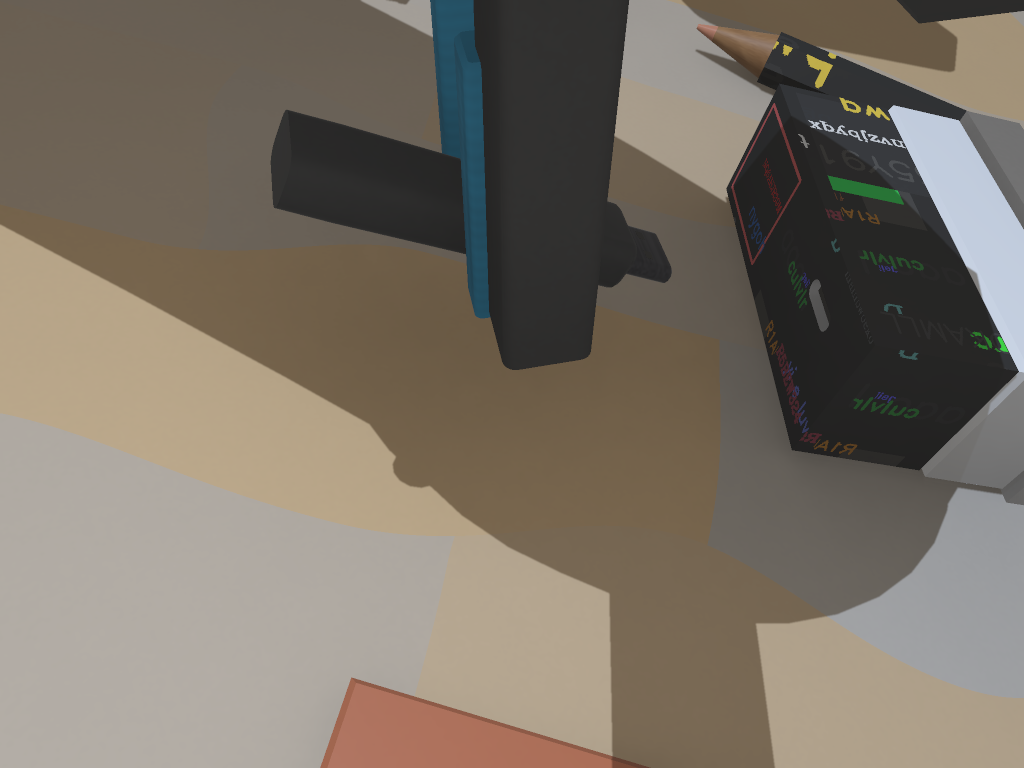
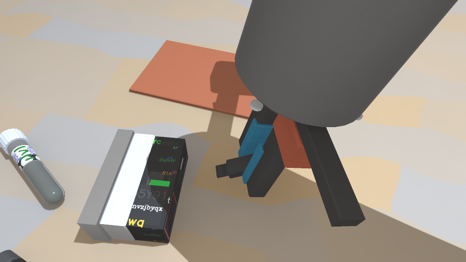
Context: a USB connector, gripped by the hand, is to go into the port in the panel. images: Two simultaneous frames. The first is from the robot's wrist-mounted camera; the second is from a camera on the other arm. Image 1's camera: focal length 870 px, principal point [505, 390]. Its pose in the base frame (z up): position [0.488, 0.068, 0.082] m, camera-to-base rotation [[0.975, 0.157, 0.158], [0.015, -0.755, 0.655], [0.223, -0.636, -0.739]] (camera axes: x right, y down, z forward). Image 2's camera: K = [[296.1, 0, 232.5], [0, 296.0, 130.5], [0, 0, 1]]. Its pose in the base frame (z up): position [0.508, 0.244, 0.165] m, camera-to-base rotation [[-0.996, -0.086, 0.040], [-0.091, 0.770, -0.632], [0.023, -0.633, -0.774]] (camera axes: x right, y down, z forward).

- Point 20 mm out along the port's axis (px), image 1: [672, 277]
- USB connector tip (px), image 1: [659, 257]

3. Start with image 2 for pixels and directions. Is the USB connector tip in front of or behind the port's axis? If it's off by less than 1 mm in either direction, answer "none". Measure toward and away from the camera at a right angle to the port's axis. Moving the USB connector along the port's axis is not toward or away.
In front
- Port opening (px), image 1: [819, 304]
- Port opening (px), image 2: [181, 163]
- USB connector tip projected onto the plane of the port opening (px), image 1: [812, 287]
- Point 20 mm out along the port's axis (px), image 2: [215, 166]

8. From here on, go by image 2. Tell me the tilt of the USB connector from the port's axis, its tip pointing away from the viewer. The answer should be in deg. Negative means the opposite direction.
+5

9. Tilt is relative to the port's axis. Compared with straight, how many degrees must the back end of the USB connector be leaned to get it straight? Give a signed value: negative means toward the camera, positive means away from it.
+5°
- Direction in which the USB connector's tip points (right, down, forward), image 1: [0.88, 0.14, 0.46]
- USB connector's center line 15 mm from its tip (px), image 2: [241, 166]
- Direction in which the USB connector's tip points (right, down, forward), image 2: [-0.97, 0.23, 0.08]
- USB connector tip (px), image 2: [216, 171]
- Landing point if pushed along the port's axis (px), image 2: [180, 168]
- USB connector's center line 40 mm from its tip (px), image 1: [361, 179]
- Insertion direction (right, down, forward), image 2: [-1.00, -0.09, 0.04]
